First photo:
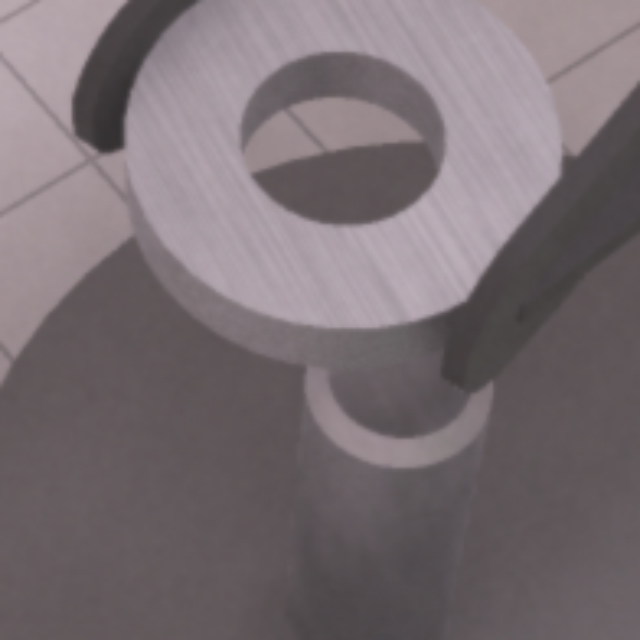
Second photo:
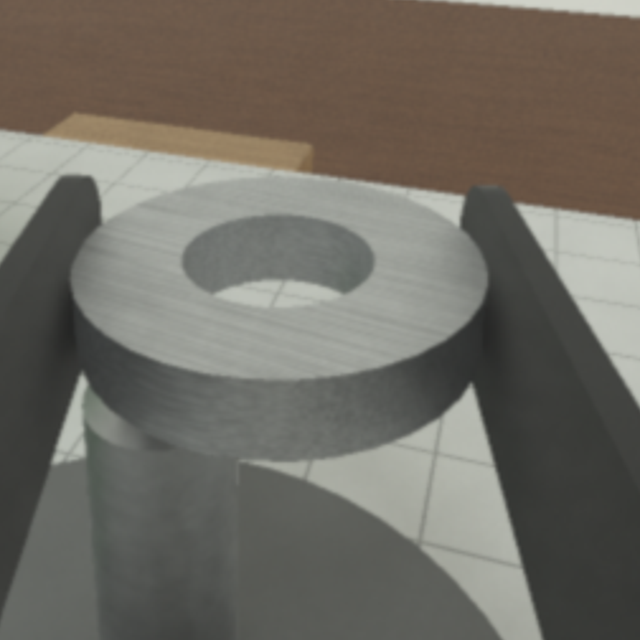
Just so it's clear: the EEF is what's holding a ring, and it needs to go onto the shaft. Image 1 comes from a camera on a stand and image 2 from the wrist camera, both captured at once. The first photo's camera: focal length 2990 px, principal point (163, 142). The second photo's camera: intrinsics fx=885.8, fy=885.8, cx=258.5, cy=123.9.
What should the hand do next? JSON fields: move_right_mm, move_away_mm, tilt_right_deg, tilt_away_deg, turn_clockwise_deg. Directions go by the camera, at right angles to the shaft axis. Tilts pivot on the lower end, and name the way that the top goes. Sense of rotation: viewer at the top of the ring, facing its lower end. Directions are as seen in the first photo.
{"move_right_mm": 7.8, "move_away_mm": -12.2, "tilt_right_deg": 0, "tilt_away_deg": 3, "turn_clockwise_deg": 0}
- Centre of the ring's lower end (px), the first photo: (338, 182)
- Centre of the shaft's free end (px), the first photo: (400, 374)
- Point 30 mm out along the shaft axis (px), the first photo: (426, 195)
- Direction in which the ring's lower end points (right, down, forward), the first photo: [0.00, 0.53, 0.85]
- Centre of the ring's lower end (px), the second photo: (278, 327)
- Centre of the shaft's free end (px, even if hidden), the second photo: (160, 381)
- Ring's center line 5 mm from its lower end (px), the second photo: (278, 282)
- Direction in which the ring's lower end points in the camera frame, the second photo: [0.01, 0.94, 0.33]
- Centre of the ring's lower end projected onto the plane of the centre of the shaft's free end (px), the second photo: (275, 426)
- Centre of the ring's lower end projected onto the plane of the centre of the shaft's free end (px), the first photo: (331, 253)
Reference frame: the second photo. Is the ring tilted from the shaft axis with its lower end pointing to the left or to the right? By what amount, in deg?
1° right
